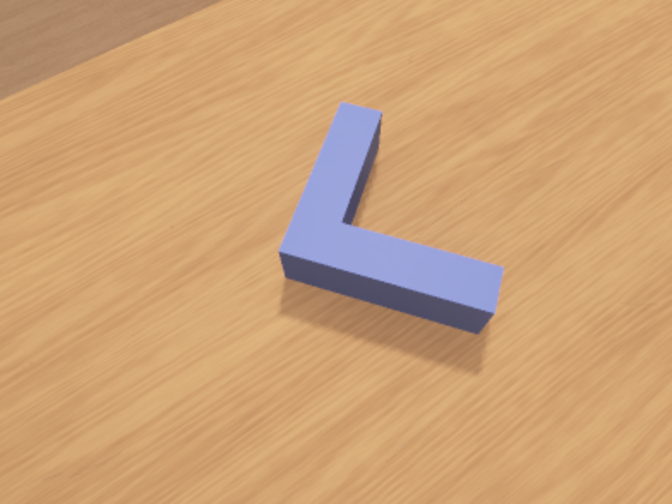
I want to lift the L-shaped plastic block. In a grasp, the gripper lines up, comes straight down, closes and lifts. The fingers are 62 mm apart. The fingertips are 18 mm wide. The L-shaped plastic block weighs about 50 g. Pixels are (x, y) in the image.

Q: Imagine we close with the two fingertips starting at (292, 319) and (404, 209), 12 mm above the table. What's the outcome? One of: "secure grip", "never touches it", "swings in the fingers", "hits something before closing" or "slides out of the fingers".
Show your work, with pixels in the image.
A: Way in: clear.
The fingers overlap it by 11 mm from their tips.
Width at the pads: 27 mm
Once gripped, the pads press on it head-on.
Weight: about 50 g
Center of mass: (367, 230), 16 mm horizontally from the middle of where it's gripped
The pads can hold that.
Answer: secure grip
